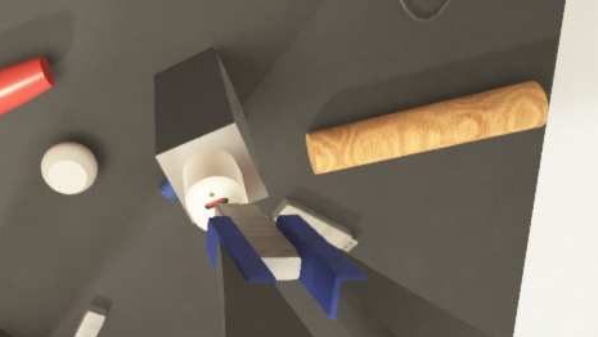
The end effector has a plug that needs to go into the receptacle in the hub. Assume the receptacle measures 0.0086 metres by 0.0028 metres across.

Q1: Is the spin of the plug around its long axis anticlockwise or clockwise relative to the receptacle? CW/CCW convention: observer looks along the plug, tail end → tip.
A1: clockwise
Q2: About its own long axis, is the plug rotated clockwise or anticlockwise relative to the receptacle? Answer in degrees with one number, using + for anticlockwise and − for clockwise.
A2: -28
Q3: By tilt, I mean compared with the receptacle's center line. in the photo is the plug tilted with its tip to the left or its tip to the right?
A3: left
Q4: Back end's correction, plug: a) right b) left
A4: b
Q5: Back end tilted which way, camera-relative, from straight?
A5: Toward the camera.
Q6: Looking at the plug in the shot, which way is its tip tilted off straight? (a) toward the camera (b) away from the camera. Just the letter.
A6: b
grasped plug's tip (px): (228, 206)
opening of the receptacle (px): (216, 203)
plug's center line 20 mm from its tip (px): (245, 228)
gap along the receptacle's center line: 2.0 mm
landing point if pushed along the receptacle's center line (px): (227, 202)
